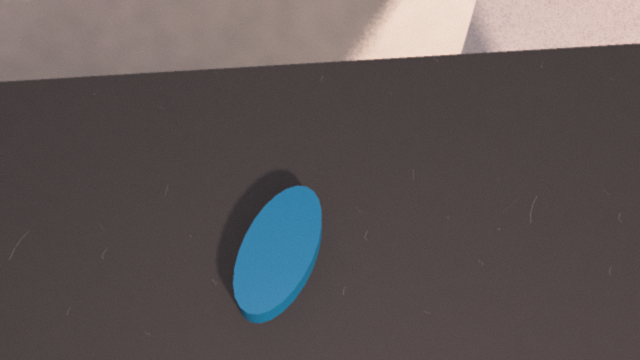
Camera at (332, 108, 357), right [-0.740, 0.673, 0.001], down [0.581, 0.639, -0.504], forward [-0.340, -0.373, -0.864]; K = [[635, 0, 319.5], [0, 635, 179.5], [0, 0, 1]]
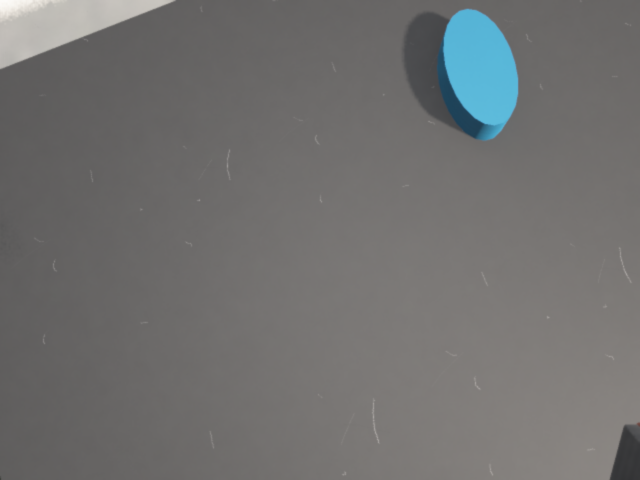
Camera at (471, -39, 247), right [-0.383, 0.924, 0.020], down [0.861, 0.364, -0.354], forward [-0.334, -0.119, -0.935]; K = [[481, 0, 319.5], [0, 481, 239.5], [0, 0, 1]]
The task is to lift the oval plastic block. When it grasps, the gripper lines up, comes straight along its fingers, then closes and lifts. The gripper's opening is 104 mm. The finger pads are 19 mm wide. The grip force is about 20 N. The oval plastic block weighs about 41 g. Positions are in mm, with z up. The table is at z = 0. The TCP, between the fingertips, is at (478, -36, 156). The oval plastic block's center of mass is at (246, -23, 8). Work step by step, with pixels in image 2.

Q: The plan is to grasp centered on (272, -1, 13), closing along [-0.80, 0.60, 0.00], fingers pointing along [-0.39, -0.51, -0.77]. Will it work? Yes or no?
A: Open fingertips: (429, 150) and (569, 75)
Their height above the table: 13 mm
Way in: clear.
The fingers overlap it by 7 mm from their tips.
They meet a corner or a slope.
That's too steep for friction to hold.
Answer: No
